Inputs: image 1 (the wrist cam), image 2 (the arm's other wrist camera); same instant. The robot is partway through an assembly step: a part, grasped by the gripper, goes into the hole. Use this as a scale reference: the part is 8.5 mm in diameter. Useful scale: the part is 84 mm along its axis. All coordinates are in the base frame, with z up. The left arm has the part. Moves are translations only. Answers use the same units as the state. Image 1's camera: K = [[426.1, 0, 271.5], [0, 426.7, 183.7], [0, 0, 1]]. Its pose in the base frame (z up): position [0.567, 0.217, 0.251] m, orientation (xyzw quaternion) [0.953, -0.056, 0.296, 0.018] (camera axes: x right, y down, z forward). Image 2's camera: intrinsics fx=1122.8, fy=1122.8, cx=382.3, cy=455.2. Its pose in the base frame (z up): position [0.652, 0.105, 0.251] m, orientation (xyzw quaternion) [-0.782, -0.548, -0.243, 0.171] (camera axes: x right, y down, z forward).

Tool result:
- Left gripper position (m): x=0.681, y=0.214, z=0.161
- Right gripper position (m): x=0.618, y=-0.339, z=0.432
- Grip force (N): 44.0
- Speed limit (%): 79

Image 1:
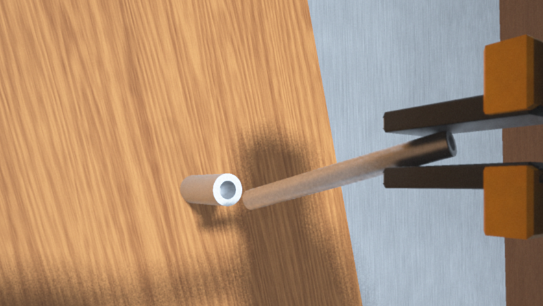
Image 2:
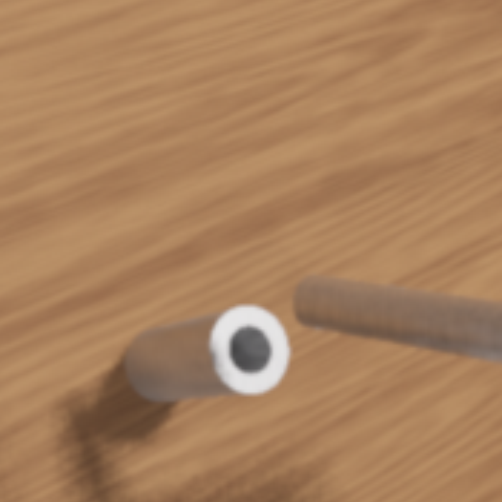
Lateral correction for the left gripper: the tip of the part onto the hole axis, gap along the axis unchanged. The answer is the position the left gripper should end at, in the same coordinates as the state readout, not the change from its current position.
x=0.688, y=0.217, z=0.161

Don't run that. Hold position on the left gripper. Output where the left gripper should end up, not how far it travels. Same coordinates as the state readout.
x=0.681, y=0.214, z=0.161

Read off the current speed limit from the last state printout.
79%
